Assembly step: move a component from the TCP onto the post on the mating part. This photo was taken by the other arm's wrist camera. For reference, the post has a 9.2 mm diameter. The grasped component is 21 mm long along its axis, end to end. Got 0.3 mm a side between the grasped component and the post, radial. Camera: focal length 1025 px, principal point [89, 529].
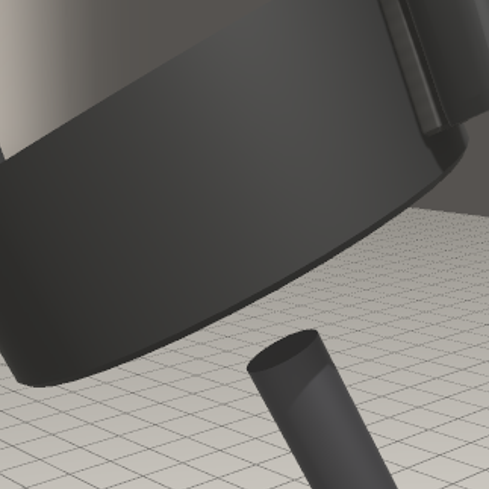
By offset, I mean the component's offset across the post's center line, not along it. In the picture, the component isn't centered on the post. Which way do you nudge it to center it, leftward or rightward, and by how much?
Rightward, 0.7 mm

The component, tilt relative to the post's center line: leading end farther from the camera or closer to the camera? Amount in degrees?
Closer, 2°

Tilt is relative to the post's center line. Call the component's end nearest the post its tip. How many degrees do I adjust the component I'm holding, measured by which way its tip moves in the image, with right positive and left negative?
2°

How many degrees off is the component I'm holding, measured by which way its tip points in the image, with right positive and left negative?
-2°

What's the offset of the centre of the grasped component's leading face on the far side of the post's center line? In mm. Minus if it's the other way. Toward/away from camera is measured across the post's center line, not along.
1.2
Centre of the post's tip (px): [281, 350]
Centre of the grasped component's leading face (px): [229, 264]
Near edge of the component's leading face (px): [250, 306]
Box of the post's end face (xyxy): [246, 329, 317, 372]
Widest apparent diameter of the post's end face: 80 px
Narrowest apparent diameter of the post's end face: 22 px
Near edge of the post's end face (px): [287, 360]
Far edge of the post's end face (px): [276, 341]
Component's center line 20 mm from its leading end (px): [148, 99]
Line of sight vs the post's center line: 74°
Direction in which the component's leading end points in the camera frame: [0.48, 0.82, 0.30]
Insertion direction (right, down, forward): [0.51, 0.79, 0.33]
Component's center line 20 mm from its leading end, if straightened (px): [143, 102]
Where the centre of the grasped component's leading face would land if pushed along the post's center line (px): [275, 350]
